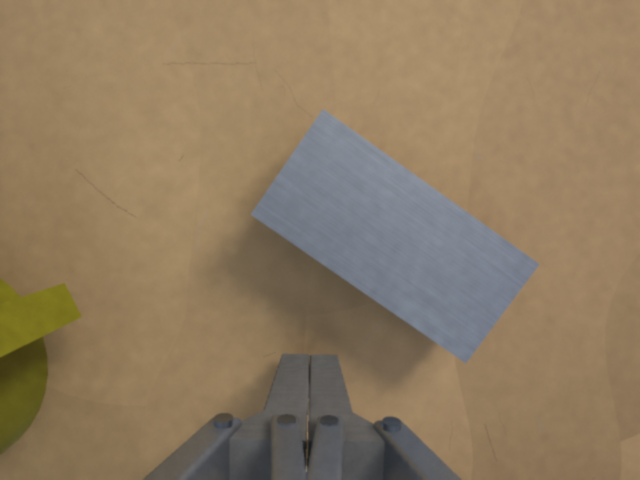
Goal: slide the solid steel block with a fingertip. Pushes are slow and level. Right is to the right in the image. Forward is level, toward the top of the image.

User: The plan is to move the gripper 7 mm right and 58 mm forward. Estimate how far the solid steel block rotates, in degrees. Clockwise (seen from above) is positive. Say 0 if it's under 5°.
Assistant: 32

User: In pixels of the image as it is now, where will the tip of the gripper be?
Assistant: [330, 207]

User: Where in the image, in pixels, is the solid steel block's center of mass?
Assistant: [389, 236]

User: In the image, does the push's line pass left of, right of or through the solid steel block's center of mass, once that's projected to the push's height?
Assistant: Left of it

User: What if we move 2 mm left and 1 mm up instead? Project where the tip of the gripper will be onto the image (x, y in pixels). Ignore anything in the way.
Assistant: [304, 371]

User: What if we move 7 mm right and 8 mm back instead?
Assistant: [328, 391]

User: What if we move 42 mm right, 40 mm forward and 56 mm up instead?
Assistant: [496, 287]
